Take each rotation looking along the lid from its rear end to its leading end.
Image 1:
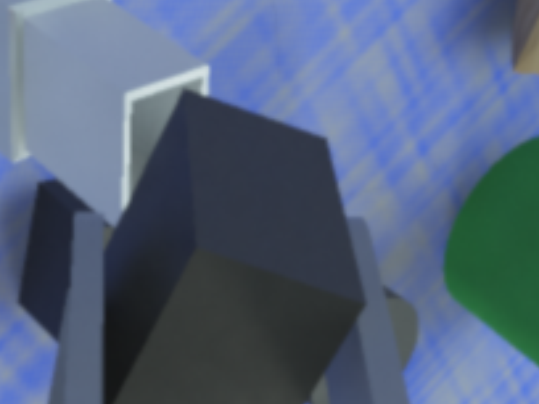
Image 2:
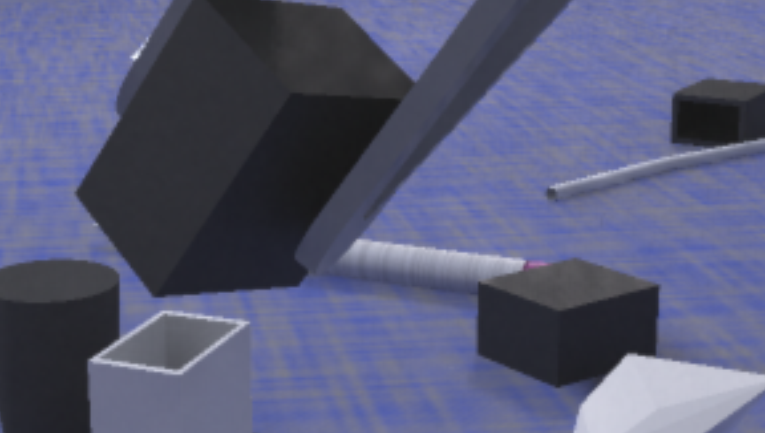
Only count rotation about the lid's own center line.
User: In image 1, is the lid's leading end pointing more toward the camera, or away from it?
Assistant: away
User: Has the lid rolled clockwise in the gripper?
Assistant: yes
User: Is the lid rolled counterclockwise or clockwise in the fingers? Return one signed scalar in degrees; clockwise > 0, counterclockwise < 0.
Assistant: +21
